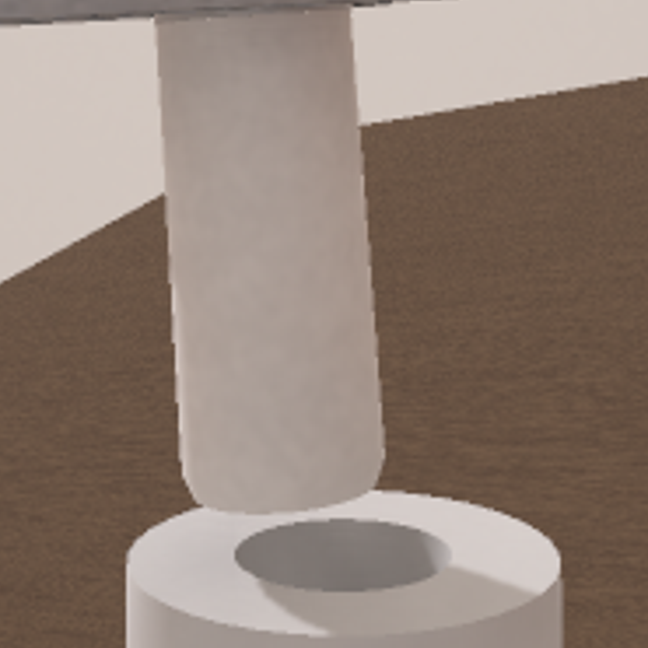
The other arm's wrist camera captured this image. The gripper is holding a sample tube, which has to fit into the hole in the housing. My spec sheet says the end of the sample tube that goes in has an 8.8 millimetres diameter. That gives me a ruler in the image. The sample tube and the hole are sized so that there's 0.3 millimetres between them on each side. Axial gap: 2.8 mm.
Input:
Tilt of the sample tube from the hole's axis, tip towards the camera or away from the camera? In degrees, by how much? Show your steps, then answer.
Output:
If it were straight, the sample tube would be seen about 74° from end-on
It's seen about 76° from end-on
Its rear end leans 76 - 74 = 2° away from the camera, so its tip points towards the camera
So: 2° towards

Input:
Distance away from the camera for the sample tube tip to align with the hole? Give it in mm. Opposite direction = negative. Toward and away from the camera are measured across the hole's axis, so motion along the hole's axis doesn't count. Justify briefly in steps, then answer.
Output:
Tip at [285, 487], hole at [343, 552]
Gap along the axis ≈ 2.8 mm
Pushed straight in, it lands at [285, 555]
Its miss has a component of 2.8 px towards the camera
Scale that way ≈ 7.78 px/mm
Offset = 2.8 / 7.78 = 0.4 mm
So: 0.4

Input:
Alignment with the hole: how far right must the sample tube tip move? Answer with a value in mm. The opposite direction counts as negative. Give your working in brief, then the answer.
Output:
Tip at [285, 487], hole at [343, 552]
Gap along the axis ≈ 2.8 mm
Pushed straight in, it lands at [285, 555]
Its miss has a component of 57.7 px left
Scale that way ≈ 23.28 px/mm
Offset = 57.7 / 23.28 = 2.5 mm
So: 2.5
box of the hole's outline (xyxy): [234, 519, 452, 591]
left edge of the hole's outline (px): [234, 553]
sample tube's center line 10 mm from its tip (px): [269, 249]
